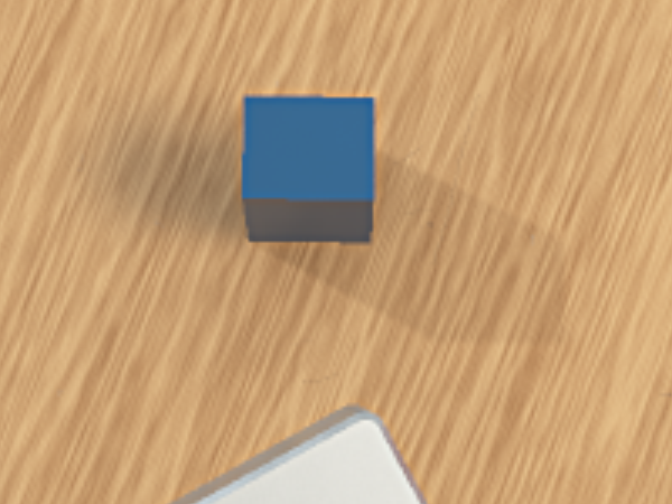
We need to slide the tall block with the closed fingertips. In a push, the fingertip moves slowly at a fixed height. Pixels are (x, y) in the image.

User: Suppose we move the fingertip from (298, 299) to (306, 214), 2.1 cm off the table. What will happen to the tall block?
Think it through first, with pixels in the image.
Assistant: In the image, it goes mostly up.
The center of mass is at (309, 171). Projected to the push's height, it's at (309, 179).
The push's line passes through the center of mass.
Pushing up, through the center of mass, slides it with almost no turn.
Answer: It slides along with almost no turn.
